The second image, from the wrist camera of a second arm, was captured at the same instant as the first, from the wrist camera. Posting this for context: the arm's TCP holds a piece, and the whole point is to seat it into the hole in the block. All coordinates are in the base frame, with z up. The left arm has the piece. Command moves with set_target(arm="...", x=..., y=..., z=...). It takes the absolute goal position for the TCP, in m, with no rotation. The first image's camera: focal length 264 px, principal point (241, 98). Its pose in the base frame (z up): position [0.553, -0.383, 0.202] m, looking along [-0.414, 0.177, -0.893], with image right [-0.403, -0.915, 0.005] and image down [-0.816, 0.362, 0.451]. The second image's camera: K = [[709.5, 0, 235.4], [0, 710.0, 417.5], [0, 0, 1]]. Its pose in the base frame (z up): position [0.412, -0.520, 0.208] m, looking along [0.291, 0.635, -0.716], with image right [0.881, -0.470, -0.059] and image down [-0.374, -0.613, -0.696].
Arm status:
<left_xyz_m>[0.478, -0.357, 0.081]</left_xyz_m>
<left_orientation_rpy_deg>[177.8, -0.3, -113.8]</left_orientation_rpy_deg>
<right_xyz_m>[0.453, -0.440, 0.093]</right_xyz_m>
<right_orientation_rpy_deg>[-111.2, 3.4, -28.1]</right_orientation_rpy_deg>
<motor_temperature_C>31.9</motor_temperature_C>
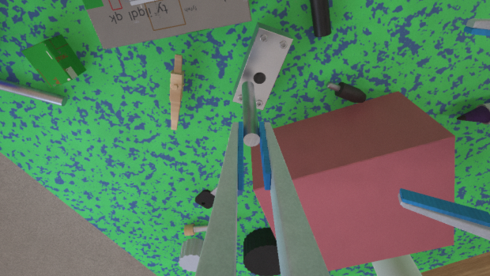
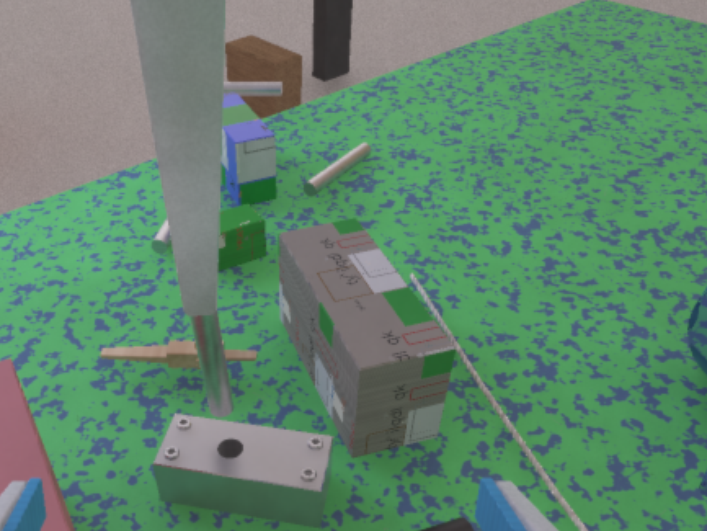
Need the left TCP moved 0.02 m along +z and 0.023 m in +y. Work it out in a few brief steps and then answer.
Now at [0.478, -0.357, 0.081]
Move by [0.000, 0.023, 0.020]
x: 0.478 + 0.000 = 0.478
y: -0.357 + 0.023 = -0.334
z: 0.081 + 0.020 = 0.101
So: set_target(arm="left", x=0.478, y=-0.334, z=0.101)
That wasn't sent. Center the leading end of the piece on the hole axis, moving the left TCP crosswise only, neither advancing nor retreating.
set_target(arm="left", x=0.476, y=-0.366, z=0.081)
